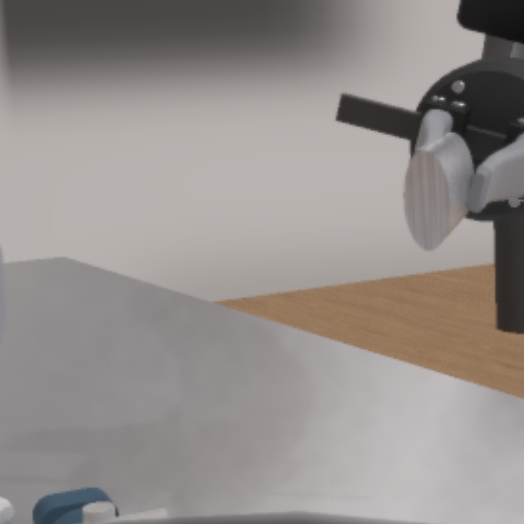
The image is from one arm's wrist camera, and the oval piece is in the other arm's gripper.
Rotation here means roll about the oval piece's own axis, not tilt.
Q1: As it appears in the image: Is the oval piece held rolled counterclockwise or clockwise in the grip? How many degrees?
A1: counterclockwise, 17.2°
